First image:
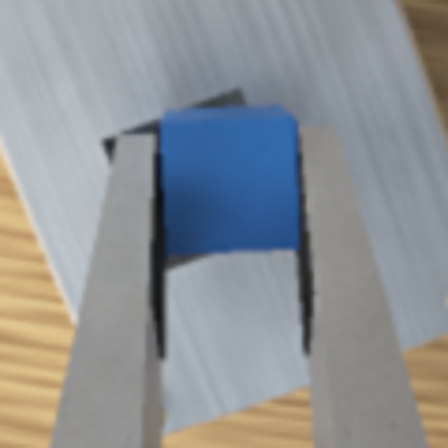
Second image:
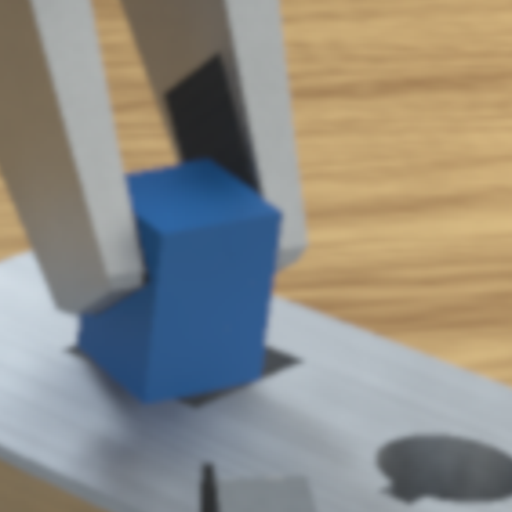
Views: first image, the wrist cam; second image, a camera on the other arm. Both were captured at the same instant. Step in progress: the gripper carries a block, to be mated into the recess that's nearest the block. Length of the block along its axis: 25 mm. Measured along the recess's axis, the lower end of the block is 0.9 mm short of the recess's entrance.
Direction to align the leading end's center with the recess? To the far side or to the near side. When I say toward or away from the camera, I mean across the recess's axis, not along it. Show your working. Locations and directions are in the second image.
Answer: Leading end at (167, 362), recess at (183, 355)
Gap along the axis ≈ 0.9 mm
Pushed straight in, it lands at (166, 368)
Its miss has a component of 15.0 px to the near side
Scale that way ≈ 3.03 px/mm
Offset = 15.0 / 3.03 = 5.0 mm
Answer: Far side

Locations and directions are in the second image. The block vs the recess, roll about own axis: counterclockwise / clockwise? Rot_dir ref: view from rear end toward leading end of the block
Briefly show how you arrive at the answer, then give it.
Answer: Across its leading end, its midline runs from (109, 374) to (224, 351)
Matched to the recess, that would run from (123, 383) to (209, 342)
So it's rolled about 19° clockwise
Answer: Clockwise
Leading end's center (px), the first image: (224, 164)
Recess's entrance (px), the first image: (197, 183)
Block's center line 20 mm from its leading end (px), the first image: (229, 181)
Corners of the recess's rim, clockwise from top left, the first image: (100, 140), (240, 86), (292, 224), (155, 275)
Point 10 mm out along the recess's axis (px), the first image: (195, 195)
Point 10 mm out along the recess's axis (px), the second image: (191, 287)
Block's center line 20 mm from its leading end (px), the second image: (182, 227)
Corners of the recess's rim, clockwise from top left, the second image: (60, 350), (172, 306), (305, 360), (195, 408)
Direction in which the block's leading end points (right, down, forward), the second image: [-0.04, 0.84, 0.53]
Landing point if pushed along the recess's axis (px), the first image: (224, 163)

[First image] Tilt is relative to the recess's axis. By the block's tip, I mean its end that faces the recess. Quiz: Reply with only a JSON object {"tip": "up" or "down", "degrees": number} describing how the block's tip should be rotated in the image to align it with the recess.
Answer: {"tip": "up", "degrees": 3}

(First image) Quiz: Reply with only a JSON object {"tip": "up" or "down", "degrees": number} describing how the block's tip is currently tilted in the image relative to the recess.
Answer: {"tip": "down", "degrees": 3}
